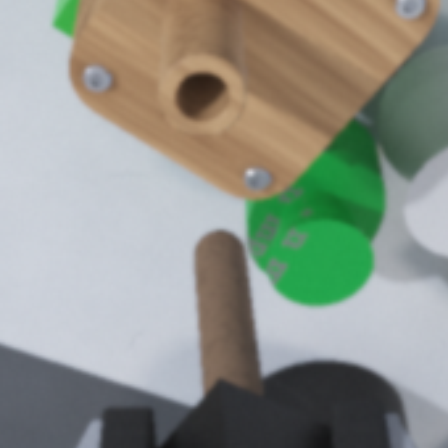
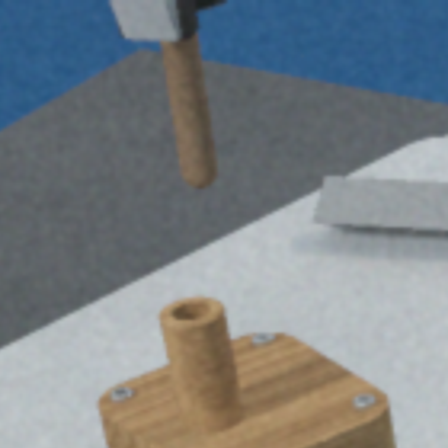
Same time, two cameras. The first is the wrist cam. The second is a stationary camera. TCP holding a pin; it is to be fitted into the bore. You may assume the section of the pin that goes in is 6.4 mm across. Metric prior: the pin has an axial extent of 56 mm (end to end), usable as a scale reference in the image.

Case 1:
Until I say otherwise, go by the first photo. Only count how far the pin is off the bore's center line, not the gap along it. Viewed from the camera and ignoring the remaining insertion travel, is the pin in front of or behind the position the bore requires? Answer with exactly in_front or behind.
behind

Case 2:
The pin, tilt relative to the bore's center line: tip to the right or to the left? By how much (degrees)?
left, 3°

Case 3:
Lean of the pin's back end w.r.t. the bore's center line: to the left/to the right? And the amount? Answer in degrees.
right, 3°

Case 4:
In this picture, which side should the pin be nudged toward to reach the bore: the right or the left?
It should be nudged toward the left.
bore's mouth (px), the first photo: (202, 97)
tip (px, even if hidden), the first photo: (218, 240)
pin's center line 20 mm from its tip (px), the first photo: (229, 352)
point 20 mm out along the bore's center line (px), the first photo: (202, 182)
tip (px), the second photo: (202, 186)
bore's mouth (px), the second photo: (191, 310)
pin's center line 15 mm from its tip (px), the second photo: (189, 105)
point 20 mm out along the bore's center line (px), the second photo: (170, 208)
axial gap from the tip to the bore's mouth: 23.6 mm
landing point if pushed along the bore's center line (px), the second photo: (225, 307)
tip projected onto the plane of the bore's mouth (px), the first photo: (216, 136)
